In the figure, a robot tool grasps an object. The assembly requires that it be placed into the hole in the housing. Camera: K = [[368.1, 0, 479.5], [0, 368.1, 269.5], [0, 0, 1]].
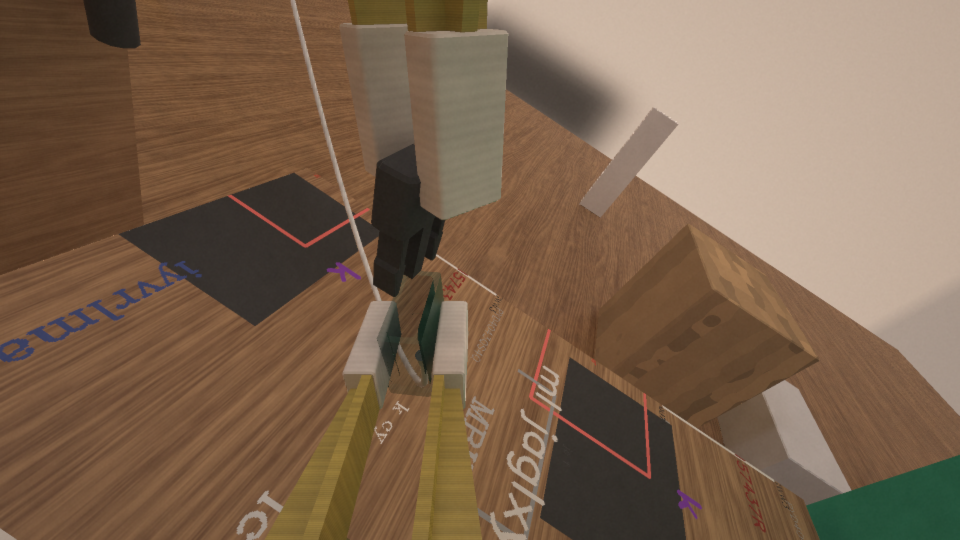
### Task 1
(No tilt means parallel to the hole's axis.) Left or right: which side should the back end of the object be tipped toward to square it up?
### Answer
Left
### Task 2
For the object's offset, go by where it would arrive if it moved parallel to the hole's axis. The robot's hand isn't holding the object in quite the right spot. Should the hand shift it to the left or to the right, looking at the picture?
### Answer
It should shift it to the left.
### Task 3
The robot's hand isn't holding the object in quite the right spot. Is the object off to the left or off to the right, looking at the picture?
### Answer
It's off to the right.
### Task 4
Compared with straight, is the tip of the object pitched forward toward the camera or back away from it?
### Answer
The tip is pitched back away from the camera.
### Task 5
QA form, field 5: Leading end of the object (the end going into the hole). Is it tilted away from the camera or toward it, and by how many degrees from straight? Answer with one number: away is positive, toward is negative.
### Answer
6°
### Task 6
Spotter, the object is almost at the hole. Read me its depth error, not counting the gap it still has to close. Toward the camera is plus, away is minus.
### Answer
-3 mm
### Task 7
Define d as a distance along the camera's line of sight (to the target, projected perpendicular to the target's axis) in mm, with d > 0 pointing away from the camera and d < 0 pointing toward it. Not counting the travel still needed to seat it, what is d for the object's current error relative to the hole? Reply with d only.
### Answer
3
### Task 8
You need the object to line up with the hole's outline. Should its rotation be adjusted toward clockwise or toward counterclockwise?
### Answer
It should be adjusted toward counterclockwise.
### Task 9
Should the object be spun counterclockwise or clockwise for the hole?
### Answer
Counterclockwise
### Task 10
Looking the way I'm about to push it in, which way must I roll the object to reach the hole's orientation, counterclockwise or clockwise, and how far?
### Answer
Counterclockwise, 20°.
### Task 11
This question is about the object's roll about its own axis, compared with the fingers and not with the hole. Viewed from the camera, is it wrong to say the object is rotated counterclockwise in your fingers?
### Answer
No
